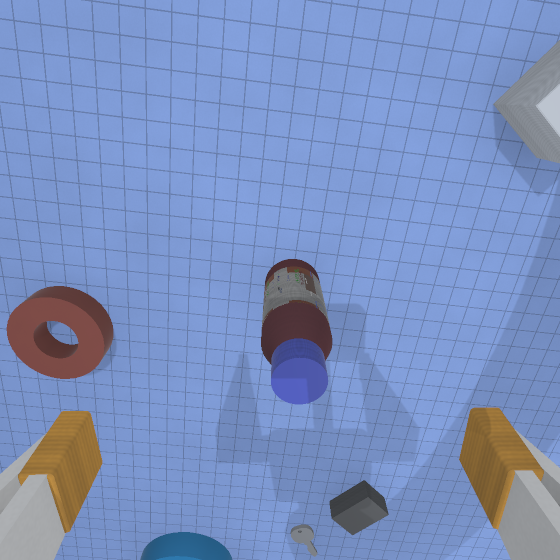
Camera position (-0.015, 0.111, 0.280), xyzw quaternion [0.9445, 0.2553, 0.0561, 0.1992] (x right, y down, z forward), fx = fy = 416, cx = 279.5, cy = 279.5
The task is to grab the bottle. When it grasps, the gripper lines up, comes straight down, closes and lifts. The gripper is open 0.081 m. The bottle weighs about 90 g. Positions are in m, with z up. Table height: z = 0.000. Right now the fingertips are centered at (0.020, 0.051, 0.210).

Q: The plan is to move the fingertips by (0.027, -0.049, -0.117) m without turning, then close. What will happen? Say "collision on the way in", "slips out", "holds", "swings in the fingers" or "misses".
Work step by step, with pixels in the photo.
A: Open fingertips: (200, 352) and (352, 351)
Their height above the table: 0.093 m
Way in: clear.
The fingers overlap it by 0.022 m from their tips.
Width at the pads: 0.032 m
Once gripped, the pads press on it about 15° from head-on.
Weight: about 90 g
Center of mass: (294, 318), 0.002 m horizontally from the middle of where it's gripped
The pads can hold that.
Answer: holds
